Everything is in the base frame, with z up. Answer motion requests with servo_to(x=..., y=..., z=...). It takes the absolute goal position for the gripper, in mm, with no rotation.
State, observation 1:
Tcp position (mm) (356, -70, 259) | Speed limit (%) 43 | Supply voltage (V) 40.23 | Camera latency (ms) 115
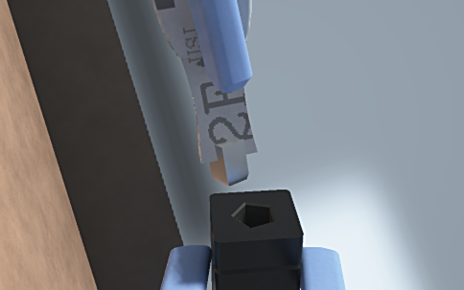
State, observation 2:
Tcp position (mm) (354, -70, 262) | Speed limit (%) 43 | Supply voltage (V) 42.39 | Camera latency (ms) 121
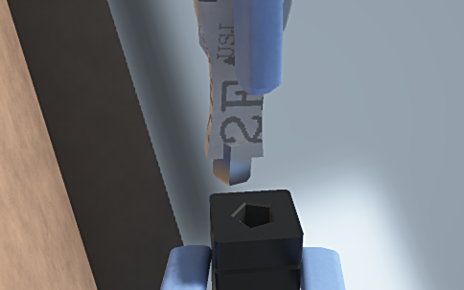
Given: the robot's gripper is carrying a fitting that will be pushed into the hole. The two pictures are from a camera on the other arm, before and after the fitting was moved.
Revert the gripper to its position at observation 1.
servo_to(x=356, y=-70, z=259)
